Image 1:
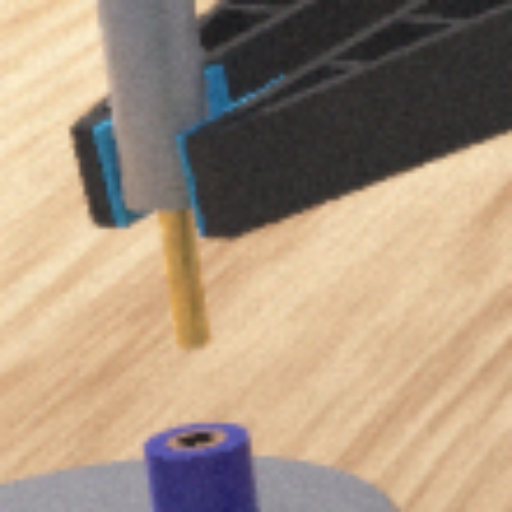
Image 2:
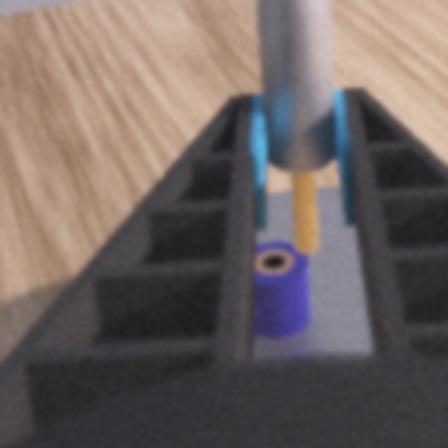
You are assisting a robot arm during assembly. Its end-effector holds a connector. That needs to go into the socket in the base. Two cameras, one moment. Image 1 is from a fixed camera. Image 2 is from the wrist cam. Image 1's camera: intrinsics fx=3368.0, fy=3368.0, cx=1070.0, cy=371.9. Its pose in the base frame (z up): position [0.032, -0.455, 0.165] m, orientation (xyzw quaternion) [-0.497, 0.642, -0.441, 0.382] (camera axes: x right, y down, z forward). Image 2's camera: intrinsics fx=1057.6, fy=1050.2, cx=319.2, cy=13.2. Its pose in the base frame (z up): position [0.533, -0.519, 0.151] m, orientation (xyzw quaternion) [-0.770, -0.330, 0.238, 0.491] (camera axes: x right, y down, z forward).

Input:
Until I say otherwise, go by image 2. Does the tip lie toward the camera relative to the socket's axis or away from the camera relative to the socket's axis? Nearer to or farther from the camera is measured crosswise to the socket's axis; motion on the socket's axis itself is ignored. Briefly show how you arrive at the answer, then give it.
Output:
Image 2: tip at [306, 249], socket at [273, 262]
Image 1: tip at [194, 346], socket at [196, 439]
Let g be the gap along the axis, d the offset away from image 2's camera, and s the offset to the right in image 2
s ≈ 5.6 mm
In image 2 it looks 1.6 mm out along the axis: 0.8 g + 0.6 d - 0.01 s = 1.6
In image 1 it looks 10.9 mm out along the axis: 0.95 g - 0.23 d + 0.21 s = 10.9
Solving: g = 8.2 mm, d = -8.2 mm
So: Toward

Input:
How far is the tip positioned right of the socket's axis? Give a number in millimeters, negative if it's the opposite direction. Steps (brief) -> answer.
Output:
Tip at [306, 249], socket at [273, 262]
Gap along the axis ≈ 8.2 mm
Pushed straight in, it lands at [309, 289]
Its miss has a component of 33.4 px right
Scale that way ≈ 5.92 px/mm
Offset = 33.4 / 5.92 = 5.6 mm
So: 5.6
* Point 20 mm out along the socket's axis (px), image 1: [172, 274]
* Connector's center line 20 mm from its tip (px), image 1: [171, 182]
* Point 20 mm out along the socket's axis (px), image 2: [266, 163]
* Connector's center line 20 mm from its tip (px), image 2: [300, 143]
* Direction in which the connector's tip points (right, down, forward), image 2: [0.04, 0.91, 0.40]
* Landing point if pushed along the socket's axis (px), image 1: [204, 412]

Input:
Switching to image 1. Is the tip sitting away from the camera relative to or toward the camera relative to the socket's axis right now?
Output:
Away

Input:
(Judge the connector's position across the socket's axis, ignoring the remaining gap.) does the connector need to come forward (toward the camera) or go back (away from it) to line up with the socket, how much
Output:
forward, 9.8 mm
